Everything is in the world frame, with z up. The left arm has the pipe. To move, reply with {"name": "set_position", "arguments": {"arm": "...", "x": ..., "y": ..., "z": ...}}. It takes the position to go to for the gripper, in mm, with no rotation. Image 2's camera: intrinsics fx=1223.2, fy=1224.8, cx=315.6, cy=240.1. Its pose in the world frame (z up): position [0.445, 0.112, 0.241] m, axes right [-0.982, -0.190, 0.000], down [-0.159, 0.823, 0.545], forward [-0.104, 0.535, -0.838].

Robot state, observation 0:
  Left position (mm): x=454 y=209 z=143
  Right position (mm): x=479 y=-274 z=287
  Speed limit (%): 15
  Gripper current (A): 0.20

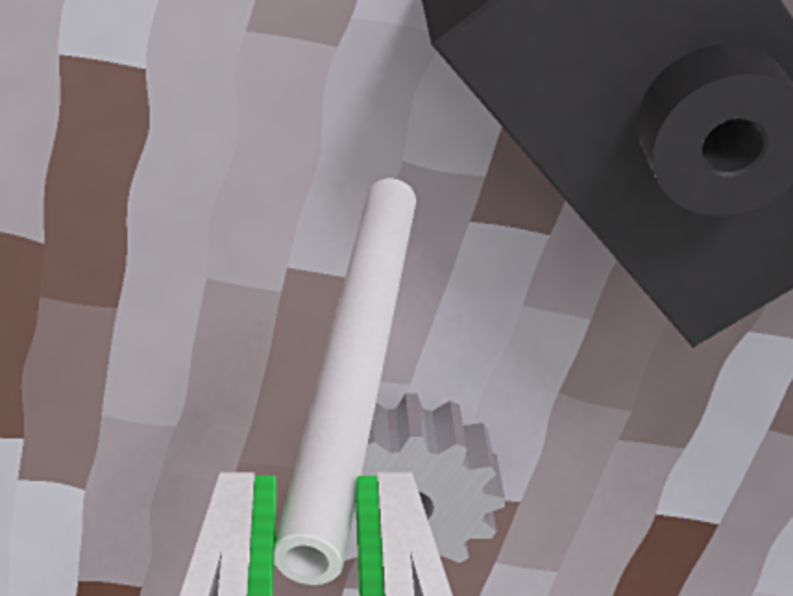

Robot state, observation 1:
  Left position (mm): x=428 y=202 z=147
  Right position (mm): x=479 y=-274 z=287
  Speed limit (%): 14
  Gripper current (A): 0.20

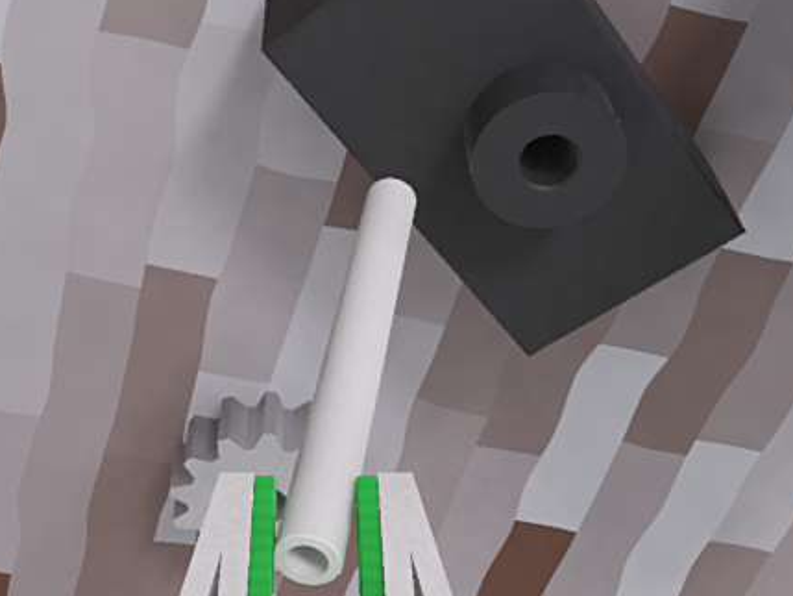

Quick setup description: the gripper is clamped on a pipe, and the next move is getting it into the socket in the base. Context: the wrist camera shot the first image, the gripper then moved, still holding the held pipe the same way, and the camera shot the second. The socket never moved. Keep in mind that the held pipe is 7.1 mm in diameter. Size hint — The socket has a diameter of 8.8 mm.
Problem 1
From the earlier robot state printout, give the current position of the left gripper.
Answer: x=428 y=202 z=147

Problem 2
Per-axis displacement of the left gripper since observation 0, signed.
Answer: x=-26 y=-7 z=4

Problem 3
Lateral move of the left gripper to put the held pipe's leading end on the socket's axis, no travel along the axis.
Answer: {"name": "set_position", "arguments": {"arm": "left", "x": 405, "y": 195, "z": 147}}

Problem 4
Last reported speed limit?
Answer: 14%
